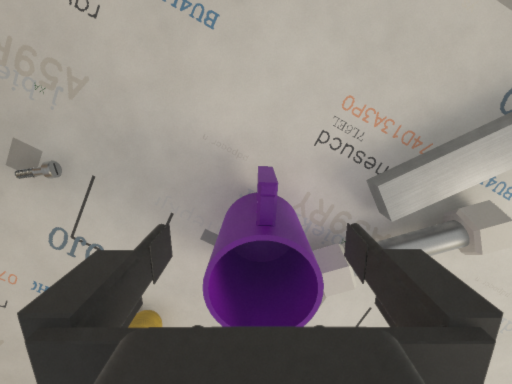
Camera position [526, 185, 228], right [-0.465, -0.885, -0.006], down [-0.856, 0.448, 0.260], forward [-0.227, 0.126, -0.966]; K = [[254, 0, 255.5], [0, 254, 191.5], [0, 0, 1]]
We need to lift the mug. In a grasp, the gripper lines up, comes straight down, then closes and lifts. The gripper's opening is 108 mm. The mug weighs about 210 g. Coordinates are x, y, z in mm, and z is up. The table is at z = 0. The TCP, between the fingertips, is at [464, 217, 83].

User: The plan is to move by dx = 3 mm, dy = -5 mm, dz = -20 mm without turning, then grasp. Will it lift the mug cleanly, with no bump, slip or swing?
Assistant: Yes.

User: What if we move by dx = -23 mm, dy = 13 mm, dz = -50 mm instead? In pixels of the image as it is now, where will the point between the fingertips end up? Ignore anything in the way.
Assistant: [257, 242]

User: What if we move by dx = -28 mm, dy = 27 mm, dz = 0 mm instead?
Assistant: [240, 291]

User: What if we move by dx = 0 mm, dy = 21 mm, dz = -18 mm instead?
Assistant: [230, 241]

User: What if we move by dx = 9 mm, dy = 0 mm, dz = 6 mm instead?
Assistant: [251, 232]
